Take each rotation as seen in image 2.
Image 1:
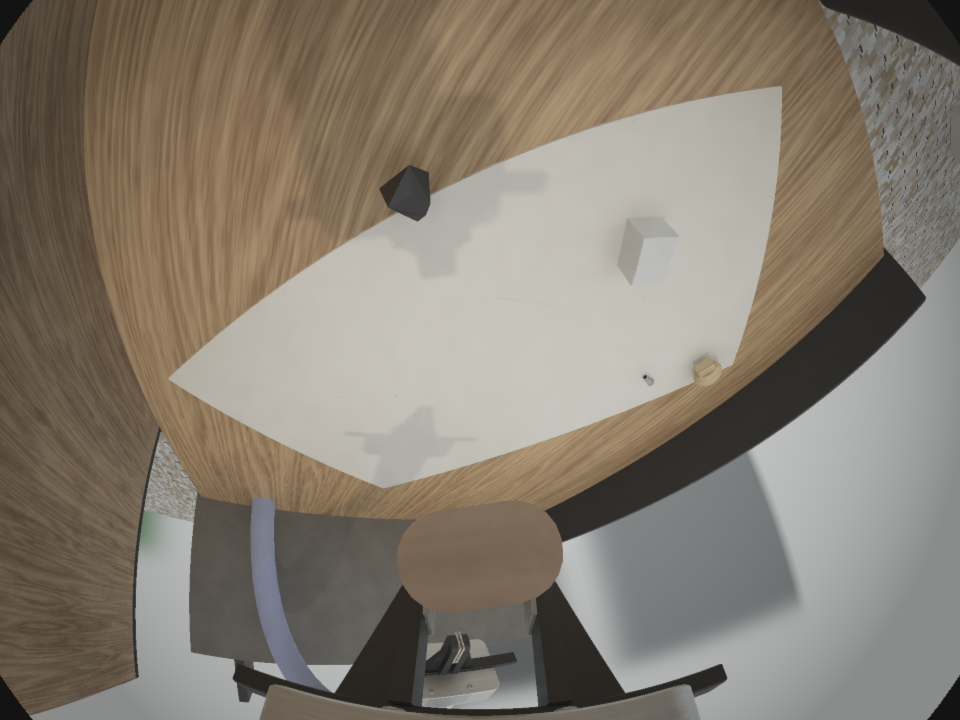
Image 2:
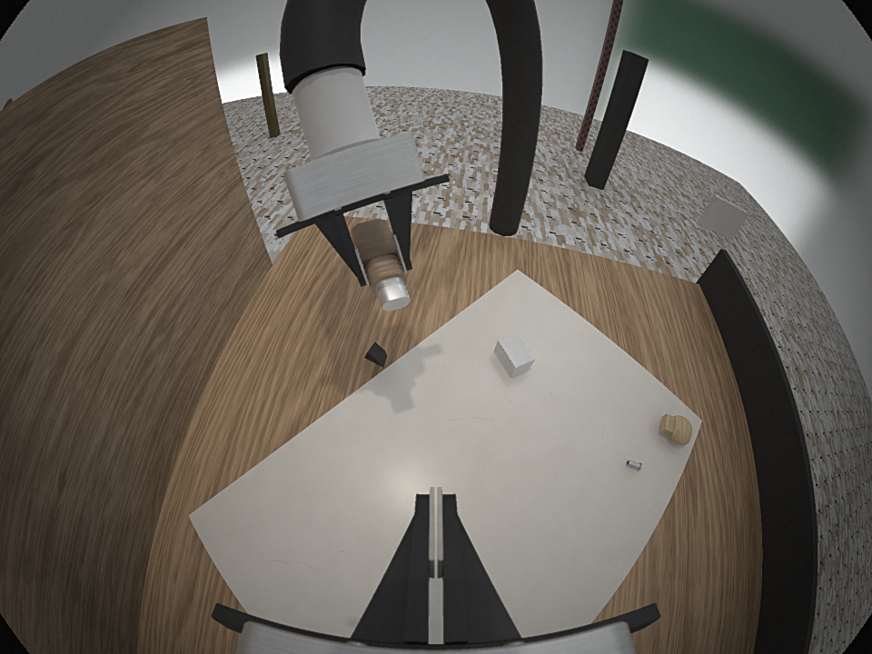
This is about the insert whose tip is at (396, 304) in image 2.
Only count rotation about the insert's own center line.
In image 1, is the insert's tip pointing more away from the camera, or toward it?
away

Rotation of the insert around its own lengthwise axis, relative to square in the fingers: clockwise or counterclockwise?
clockwise
